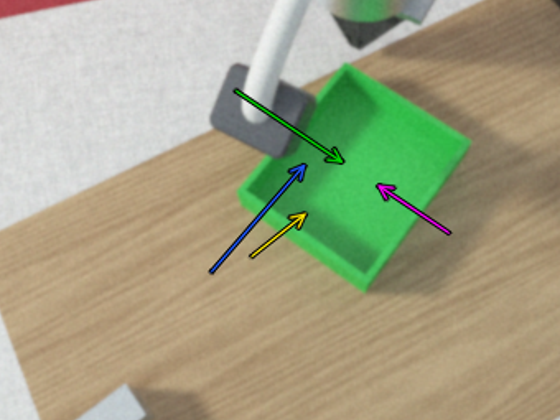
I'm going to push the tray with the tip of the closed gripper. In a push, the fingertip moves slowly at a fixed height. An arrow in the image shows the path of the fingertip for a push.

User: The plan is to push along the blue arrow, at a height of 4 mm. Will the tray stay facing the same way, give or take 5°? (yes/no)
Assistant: no
